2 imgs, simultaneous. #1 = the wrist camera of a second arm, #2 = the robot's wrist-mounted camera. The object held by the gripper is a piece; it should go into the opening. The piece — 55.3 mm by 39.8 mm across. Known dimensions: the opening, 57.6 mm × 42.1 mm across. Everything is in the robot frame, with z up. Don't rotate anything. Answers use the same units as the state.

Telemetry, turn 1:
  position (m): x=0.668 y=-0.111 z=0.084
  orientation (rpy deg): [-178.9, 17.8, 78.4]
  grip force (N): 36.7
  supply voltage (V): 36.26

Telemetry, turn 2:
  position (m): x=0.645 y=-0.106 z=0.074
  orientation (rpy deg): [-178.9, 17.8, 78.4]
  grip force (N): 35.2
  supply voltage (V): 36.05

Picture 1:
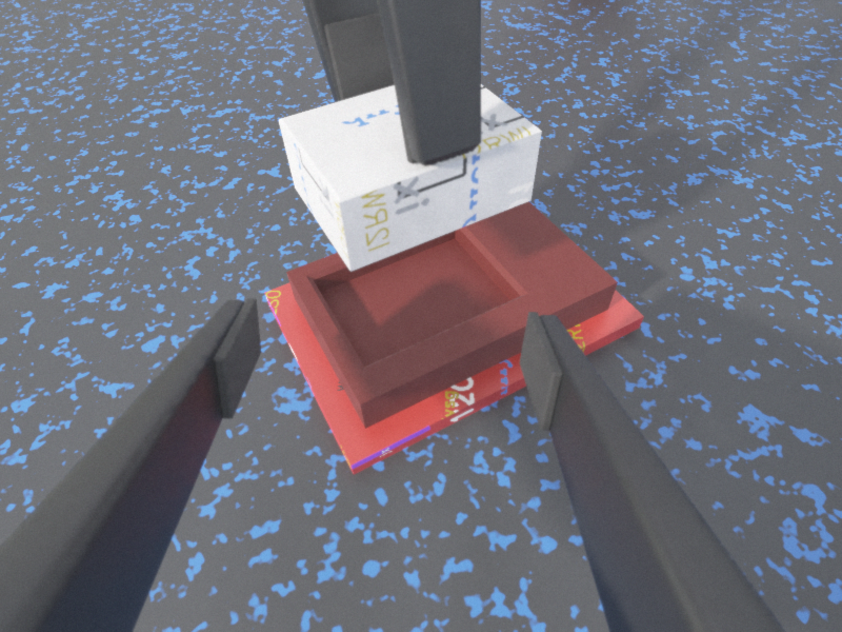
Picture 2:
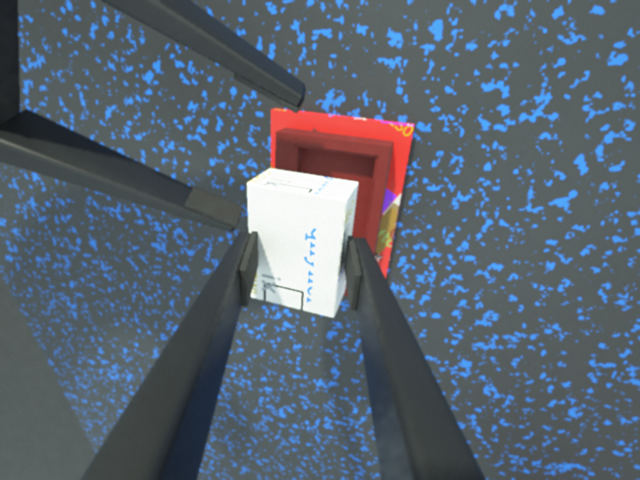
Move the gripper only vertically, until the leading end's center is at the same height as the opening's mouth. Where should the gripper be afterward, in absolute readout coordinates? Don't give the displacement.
x=0.645 y=-0.106 z=0.037
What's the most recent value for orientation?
[-178.9, 17.8, 78.4]
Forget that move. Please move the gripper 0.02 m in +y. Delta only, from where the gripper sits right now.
x=0.000 y=0.020 z=0.000
